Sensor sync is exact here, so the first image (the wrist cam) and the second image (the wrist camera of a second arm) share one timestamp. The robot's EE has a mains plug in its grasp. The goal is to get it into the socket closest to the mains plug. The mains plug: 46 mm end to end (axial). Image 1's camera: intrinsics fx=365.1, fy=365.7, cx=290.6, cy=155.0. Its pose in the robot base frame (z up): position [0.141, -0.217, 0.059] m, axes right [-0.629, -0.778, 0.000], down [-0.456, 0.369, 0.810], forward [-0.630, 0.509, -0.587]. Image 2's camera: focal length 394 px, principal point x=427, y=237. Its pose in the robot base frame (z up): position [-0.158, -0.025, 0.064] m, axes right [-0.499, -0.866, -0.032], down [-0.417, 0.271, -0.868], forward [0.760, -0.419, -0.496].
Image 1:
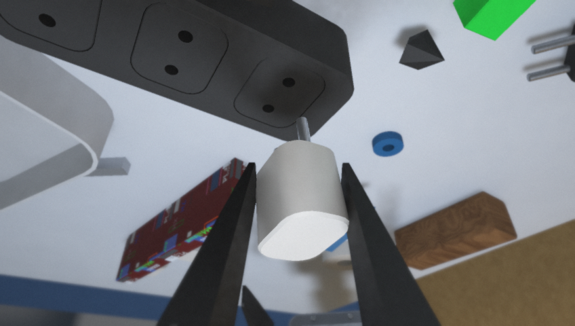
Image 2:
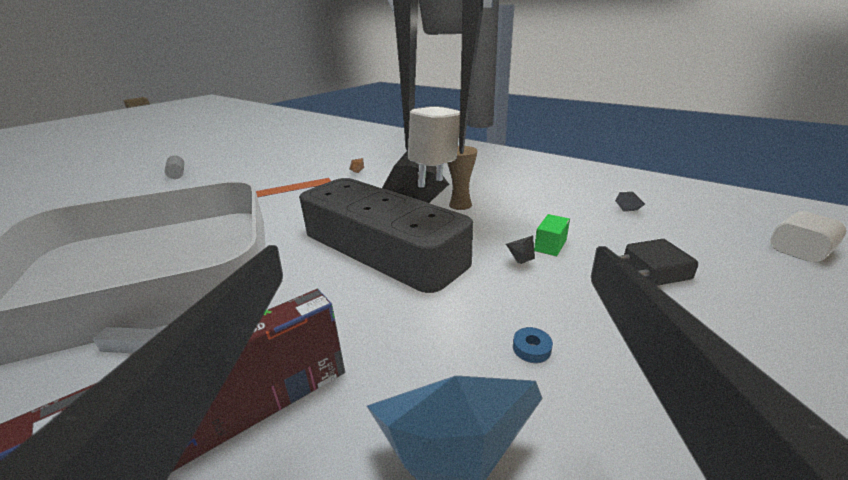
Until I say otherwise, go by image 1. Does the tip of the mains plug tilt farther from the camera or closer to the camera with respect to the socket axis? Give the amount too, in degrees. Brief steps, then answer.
Tip at x=289, y=135
30 mm back along its center line: x=297, y=198
If it were straight, that would be at x=289, y=201
The difference has a component of 2.7 px closer to the camera
At about 1.39 px/mm, that's 2.7 / 1.39 = 1.9 mm
Its tail end leans asin(1.9 / 30) = 4° that way, so its tip points farther from the camera
Answer: farther, 4 degrees

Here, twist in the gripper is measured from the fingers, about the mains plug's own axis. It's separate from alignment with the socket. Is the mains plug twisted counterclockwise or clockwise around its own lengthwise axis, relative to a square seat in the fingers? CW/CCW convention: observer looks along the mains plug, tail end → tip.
clockwise

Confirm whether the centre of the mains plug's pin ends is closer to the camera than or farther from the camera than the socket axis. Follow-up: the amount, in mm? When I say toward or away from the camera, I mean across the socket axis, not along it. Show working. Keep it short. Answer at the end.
Image 1: tip at x=289, y=135, socket at x=278, y=96
Image 2: tip at x=430, y=183, socket at x=423, y=220
Let g be the gap along the axis, d the offset away from image 1's camera, and s the offset to the right in image 1
s ≈ 5.1 mm
In image 1 it looks 15.5 mm out along the axis: 0.71 g + 0.71 d - 0.02 s = 15.5
In image 2 it looks 24.1 mm out along the axis: 0.89 g - 0.45 d - 0.1 s = 24.1
Solving: g = 25.7 mm, d = -3.8 mm
Answer: closer, 3.8 mm

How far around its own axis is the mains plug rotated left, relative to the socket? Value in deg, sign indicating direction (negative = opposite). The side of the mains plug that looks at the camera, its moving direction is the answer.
1

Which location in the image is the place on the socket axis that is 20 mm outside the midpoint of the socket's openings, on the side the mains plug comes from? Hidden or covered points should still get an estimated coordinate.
x=277, y=130

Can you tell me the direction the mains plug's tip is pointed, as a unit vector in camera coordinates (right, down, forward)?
[-0.10, -0.77, 0.63]

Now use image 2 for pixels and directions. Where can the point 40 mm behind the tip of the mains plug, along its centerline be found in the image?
x=435, y=121

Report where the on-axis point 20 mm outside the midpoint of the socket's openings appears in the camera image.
x=421, y=193

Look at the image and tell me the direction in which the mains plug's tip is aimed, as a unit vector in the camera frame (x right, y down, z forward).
[-0.08, 0.89, 0.46]

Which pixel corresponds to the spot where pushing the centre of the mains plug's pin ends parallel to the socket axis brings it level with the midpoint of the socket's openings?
x=431, y=218

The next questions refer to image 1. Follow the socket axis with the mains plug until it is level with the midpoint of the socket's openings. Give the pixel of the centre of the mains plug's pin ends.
x=289, y=90

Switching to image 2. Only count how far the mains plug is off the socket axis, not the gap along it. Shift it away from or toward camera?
Toward

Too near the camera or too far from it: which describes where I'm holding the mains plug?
Too far from it.
